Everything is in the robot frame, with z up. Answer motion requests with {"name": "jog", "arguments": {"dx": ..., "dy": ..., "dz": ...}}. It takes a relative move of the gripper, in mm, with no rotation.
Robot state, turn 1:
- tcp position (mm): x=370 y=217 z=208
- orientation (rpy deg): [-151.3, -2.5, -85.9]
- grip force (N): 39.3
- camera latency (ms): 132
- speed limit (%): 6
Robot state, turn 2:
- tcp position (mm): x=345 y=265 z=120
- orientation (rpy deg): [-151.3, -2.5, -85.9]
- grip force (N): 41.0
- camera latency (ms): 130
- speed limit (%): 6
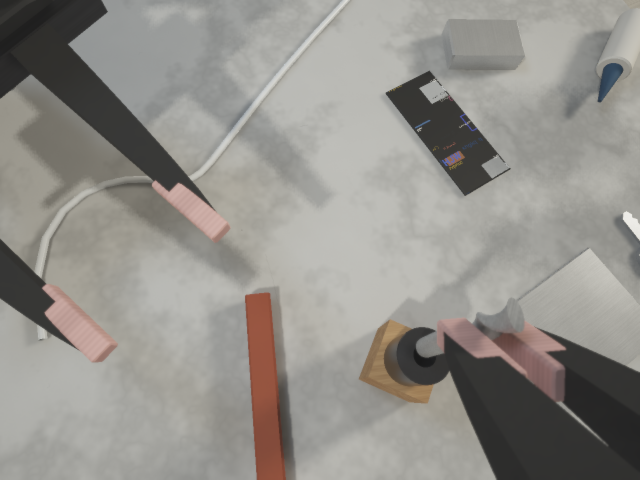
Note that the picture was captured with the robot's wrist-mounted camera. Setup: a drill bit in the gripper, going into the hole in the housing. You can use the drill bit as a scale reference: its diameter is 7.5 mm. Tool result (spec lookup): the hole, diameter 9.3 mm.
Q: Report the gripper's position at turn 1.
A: x=370 y=217 z=208

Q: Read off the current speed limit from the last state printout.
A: 6%

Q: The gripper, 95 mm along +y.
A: {"name": "jog", "arguments": {"dx": 0, "dy": 95, "dz": 0}}
